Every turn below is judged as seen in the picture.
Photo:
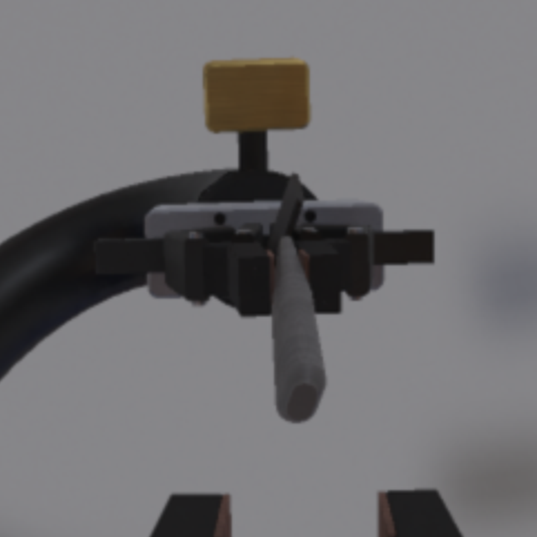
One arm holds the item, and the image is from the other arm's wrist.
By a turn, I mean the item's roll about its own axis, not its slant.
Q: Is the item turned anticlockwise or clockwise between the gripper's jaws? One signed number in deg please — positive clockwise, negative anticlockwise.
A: 19
